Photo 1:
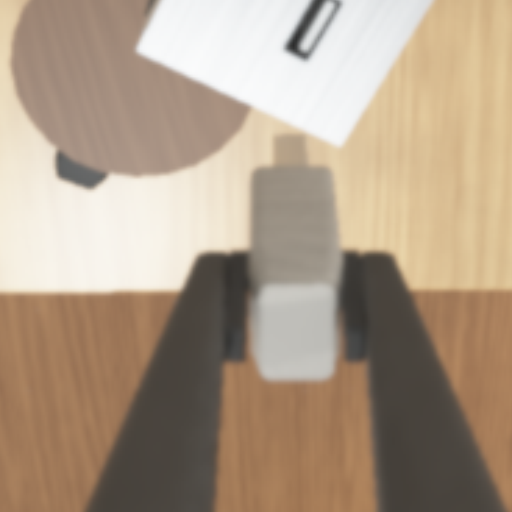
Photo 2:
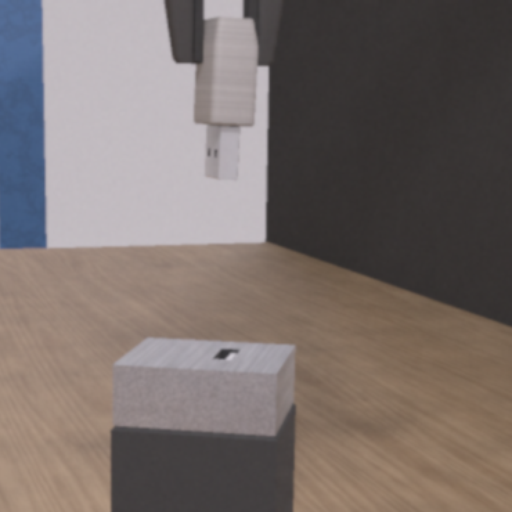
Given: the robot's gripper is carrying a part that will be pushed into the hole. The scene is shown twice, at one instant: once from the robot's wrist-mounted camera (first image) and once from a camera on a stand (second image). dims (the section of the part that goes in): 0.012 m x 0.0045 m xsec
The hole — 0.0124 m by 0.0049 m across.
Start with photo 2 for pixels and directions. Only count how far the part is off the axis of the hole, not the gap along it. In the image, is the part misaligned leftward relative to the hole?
Yes

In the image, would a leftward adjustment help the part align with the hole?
No

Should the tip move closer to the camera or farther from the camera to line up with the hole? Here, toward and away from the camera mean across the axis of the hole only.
farther

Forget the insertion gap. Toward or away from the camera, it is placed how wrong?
Too much toward the camera

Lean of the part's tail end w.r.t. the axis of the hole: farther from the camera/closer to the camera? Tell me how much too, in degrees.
0.5° farther

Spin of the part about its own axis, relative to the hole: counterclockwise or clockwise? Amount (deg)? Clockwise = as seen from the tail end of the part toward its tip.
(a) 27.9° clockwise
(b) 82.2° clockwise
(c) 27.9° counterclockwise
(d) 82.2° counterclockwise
c

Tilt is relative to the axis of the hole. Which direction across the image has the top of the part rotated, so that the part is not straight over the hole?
Right
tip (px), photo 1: [289, 173]
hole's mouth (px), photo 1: [312, 26]
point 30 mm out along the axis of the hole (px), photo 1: [312, 110]
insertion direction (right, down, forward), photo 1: [-0.02, -0.56, 0.83]
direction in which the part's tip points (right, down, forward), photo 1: [-0.06, -0.57, 0.82]
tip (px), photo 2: [220, 178]
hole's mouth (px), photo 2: [226, 354]
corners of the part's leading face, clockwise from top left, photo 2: [204, 176], [222, 176], [237, 180], [218, 179]
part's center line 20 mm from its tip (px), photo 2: [224, 89]
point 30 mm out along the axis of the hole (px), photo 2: [228, 229]
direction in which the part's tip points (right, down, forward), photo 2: [-0.05, 0.98, 0.19]
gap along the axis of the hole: 42.2 mm
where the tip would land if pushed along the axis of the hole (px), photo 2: [218, 357]
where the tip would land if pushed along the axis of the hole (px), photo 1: [293, 43]
